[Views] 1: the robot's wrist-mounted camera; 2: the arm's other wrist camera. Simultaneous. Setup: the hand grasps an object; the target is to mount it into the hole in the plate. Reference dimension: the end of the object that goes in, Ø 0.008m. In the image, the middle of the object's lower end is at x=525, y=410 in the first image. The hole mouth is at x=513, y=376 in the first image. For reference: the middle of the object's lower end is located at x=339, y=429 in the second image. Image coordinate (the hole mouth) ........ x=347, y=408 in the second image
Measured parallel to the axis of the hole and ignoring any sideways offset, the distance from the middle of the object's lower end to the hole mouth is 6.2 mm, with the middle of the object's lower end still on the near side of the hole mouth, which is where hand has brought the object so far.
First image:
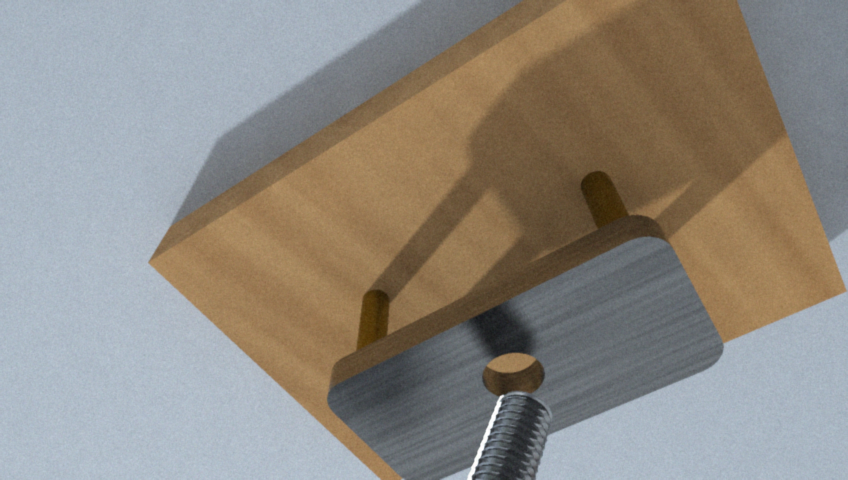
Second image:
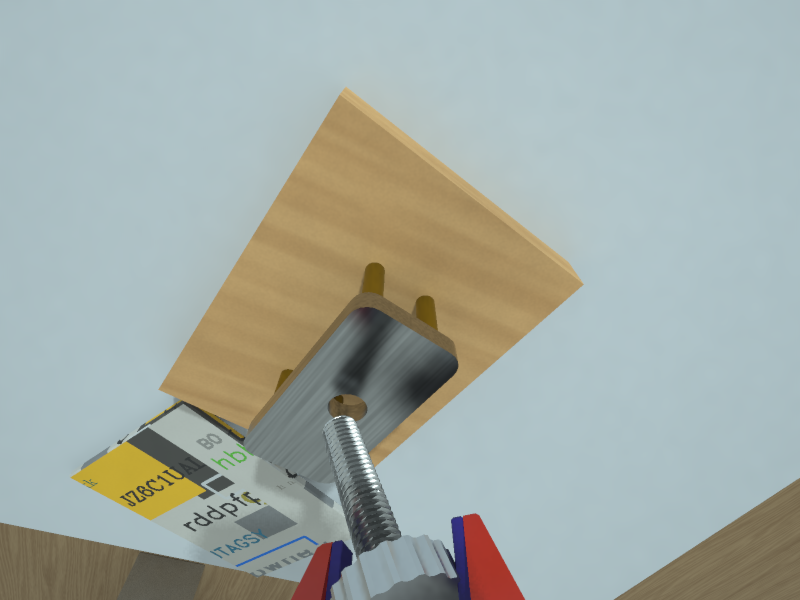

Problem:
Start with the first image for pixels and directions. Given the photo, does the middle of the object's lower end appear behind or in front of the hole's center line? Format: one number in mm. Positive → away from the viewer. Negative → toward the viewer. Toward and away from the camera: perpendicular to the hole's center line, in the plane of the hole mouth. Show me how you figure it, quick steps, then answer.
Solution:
The first image: tip at x=525, y=410, hole at x=513, y=376
The second image: tip at x=339, y=429, hole at x=347, y=408
Let g be the gap along the axis, d the offset away from the first image's camera, and s the offset to the right in the first image
s ≈ 0.9 mm
In the first image it looks 4.9 mm out along the axis: 0.71 g + 0.7 d = 4.9
In the second image it looks 4.6 mm out along the axis: 0.74 g - 0.52 d + 0.44 s = 4.6
Solving: g = 6.2 mm, d = 0.7 mm
Answer: 0.7
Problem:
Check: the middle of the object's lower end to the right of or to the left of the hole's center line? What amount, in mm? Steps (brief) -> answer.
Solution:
Tip at x=525, y=410, hole at x=513, y=376
Gap along the axis ≈ 6.2 mm
Pushed straight in, it lands at x=519, y=378
Its miss has a component of 6.0 px to the right
Scale that way ≈ 6.84 px/mm
Offset = 6.0 / 6.84 = 0.9 mm
Answer: 0.9 mm right
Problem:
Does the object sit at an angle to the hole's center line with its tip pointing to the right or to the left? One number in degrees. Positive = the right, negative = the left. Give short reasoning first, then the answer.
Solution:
Tip at x=525, y=410
10 mm back along its center line: x=505, y=467
If it were straight, that would be at x=535, y=471
The difference has a component of 28.8 px to the left
At about 7.9 px/mm, that's 28.8 / 7.9 = 3.6 mm
Its rear end leans asin(3.6 / 10) = 21° that way, so its tip points to the right
Answer: 21
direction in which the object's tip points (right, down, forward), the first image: [0.37, -0.52, 0.77]
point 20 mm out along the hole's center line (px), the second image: x=336, y=487
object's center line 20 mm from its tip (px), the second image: x=364, y=501
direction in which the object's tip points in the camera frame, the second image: [-0.34, -0.39, 0.86]
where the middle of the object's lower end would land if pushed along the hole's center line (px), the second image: x=342, y=408
